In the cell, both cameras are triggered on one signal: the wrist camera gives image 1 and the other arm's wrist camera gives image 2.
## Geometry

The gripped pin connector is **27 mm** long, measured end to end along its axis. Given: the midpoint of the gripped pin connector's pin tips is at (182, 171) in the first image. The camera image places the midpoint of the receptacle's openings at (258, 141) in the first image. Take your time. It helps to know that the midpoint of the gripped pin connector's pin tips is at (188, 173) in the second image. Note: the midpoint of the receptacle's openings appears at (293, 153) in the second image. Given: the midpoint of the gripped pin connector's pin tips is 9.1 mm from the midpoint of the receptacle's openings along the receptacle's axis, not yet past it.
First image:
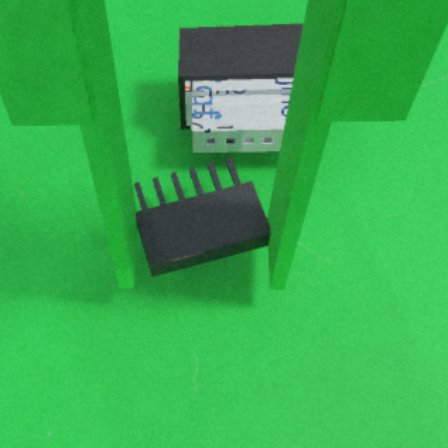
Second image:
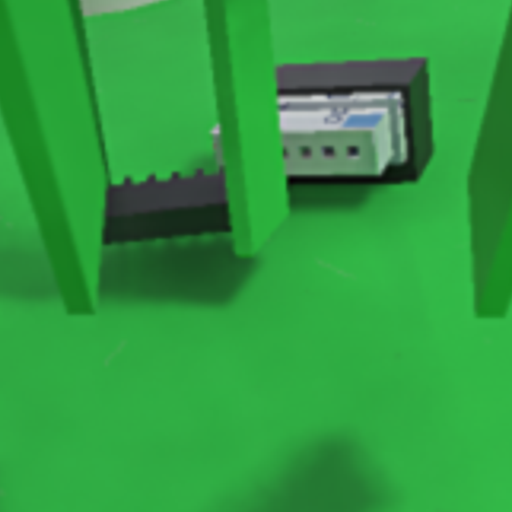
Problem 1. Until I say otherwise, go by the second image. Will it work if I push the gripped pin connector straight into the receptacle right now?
No. Tilt the gripped pin connector's tail end 17 degrees left and 4 degrees down in the image, pivoting on its leading end. Shift the gripped pin connector 19.8 mm right and 4.1 mm up in the image. Then slide it straight in.
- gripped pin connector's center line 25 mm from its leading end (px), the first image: (209, 250)
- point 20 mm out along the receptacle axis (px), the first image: (259, 205)
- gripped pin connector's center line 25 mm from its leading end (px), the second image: (177, 219)
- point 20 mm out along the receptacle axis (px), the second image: (262, 192)
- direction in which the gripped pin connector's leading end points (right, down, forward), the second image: [0.09, -0.50, 0.86]
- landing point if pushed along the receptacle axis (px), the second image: (203, 156)
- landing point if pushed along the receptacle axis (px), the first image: (183, 143)
